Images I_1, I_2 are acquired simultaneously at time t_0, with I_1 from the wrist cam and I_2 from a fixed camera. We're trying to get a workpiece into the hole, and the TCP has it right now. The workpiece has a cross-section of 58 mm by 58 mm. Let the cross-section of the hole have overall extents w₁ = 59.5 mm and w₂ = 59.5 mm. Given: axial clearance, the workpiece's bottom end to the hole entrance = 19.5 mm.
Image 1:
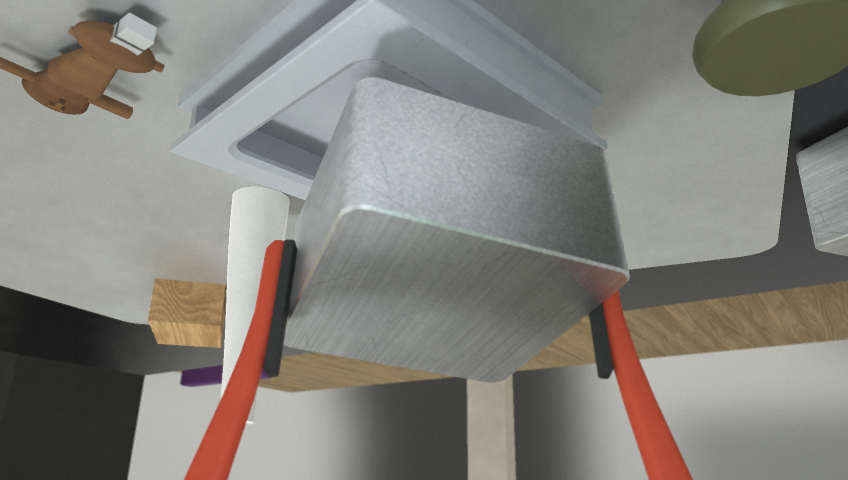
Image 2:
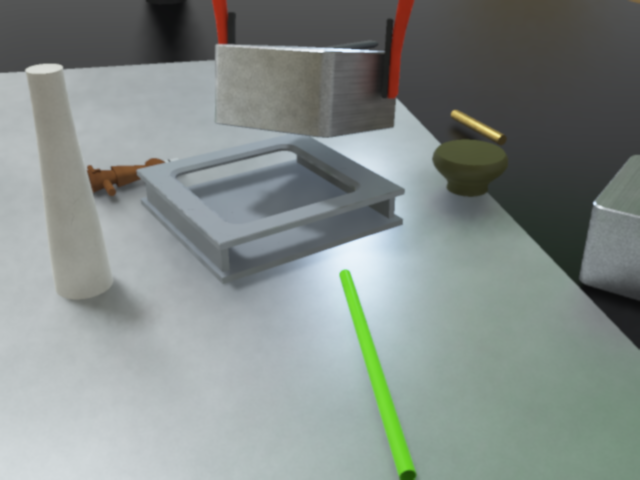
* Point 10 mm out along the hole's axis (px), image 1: (381, 187)

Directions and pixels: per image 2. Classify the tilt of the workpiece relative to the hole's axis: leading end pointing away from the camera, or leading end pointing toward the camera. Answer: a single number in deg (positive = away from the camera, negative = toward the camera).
-13

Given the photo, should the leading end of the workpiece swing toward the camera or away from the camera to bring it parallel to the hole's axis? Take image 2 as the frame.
Away
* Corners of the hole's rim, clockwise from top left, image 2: (170, 171), (287, 143), (361, 187), (233, 224)
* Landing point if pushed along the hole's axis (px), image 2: (306, 167)
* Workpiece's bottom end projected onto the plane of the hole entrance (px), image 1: (440, 122)
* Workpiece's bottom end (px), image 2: (306, 125)

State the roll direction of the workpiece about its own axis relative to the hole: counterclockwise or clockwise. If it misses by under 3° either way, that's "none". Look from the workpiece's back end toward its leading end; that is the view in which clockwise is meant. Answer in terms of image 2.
Counterclockwise
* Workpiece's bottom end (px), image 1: (439, 194)
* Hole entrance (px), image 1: (383, 153)

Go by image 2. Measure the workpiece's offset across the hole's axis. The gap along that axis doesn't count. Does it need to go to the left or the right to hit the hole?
left

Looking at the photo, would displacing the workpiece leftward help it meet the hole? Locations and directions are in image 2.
Yes
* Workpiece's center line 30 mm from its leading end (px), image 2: (309, 53)
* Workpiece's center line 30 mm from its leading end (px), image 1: (439, 304)
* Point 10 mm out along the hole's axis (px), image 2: (262, 157)

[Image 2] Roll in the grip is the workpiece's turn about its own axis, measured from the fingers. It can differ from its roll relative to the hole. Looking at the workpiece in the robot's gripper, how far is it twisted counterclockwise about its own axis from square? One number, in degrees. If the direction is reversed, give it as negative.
-23
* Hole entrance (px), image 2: (263, 179)

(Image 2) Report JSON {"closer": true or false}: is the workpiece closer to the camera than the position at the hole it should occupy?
{"closer": false}
